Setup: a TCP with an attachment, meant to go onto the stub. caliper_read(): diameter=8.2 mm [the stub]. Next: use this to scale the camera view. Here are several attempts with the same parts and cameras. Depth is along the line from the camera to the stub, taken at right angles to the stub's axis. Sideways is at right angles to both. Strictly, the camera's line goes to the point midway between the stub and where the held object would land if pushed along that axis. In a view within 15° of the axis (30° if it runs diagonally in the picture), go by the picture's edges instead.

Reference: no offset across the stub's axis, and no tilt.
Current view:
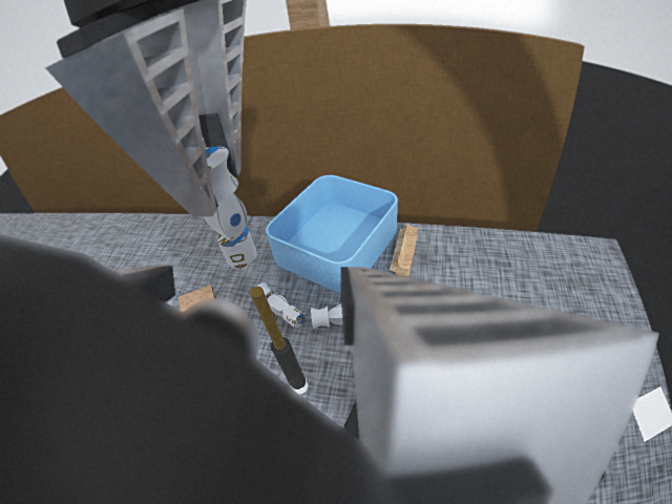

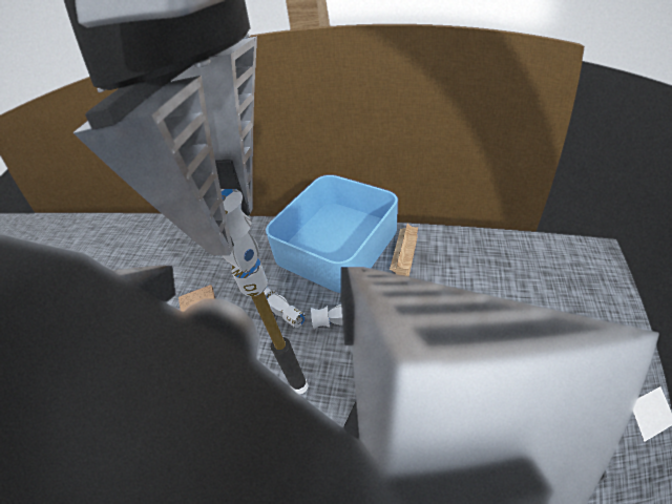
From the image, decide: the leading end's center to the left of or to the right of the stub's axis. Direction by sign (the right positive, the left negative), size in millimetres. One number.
0.0
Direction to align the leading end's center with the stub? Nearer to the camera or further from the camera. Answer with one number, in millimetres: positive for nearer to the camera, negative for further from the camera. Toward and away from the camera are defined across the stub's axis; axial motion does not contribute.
-0.1
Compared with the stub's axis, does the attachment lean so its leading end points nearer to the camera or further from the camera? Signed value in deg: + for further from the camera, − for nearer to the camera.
0
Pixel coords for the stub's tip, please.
(256, 291)
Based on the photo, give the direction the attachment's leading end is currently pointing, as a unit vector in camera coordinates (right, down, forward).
[0.11, 0.69, 0.71]
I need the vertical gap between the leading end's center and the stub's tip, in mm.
6.3
